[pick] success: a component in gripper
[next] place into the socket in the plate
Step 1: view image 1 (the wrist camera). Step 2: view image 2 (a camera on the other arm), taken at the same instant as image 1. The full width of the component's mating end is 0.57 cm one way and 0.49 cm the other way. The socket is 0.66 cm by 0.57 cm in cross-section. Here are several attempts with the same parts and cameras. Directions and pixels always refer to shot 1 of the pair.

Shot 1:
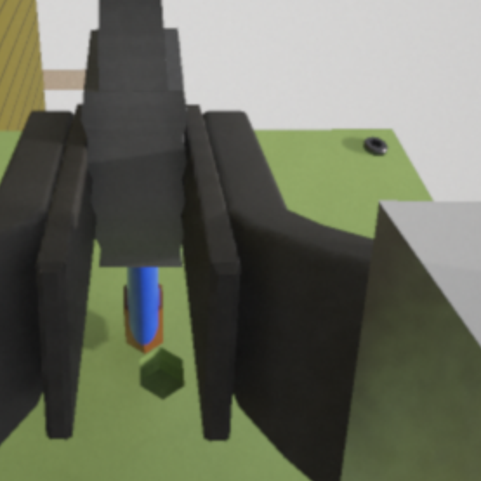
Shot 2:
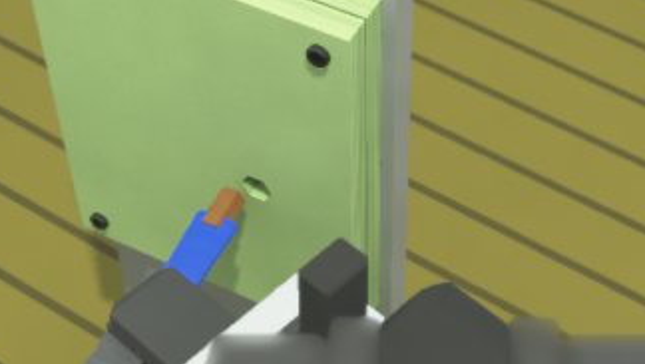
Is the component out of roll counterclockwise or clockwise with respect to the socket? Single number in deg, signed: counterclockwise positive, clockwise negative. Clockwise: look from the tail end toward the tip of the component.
-1
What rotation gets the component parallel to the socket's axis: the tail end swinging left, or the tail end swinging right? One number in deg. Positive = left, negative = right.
-1
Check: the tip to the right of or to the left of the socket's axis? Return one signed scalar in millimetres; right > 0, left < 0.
-2.4

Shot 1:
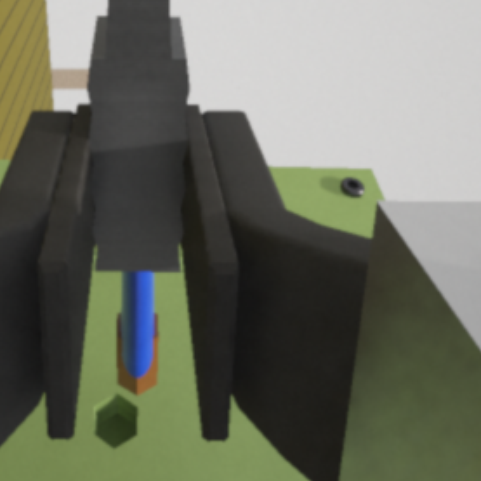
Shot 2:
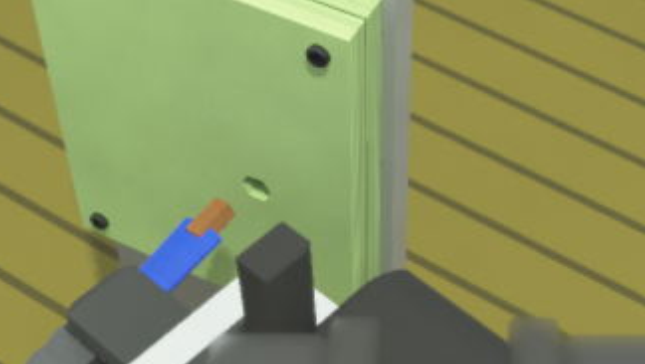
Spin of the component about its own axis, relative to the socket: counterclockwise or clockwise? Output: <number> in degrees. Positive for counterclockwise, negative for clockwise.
1
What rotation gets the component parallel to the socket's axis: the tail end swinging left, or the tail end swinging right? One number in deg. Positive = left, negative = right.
0
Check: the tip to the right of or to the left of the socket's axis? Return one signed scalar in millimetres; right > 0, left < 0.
2.9
